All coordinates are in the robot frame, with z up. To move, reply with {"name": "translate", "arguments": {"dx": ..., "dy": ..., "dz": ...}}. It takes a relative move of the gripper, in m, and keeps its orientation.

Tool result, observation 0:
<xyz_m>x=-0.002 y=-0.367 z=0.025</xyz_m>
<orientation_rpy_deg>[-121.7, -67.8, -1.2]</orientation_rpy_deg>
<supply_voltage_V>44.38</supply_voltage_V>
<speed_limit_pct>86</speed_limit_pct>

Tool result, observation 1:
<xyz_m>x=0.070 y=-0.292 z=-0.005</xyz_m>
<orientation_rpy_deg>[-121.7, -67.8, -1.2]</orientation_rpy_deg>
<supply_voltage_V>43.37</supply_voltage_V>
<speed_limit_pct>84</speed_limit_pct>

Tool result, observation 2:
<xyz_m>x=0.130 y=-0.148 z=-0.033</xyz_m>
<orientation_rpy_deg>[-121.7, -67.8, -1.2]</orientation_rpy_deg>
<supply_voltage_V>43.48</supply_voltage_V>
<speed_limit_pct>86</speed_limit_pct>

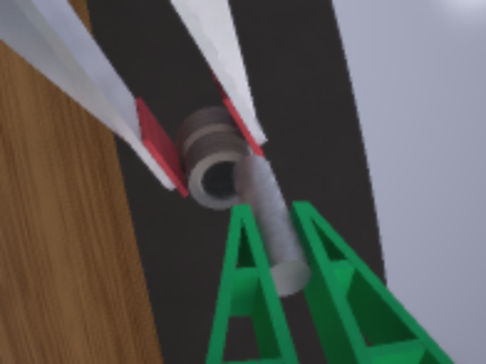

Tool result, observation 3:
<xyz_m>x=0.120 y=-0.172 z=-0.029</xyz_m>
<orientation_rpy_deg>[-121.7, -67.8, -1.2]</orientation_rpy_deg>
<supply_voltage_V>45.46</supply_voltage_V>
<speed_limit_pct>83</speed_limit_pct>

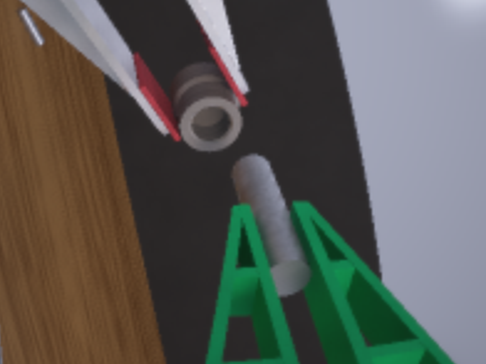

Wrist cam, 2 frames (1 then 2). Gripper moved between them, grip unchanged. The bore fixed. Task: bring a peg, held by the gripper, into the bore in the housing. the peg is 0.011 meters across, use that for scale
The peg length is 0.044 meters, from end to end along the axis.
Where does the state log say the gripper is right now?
x=0.120 y=-0.172 z=-0.029
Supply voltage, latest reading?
45.46 V
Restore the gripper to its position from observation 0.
{"name": "translate", "arguments": {"dx": -0.122, "dy": -0.195, "dz": 0.054}}
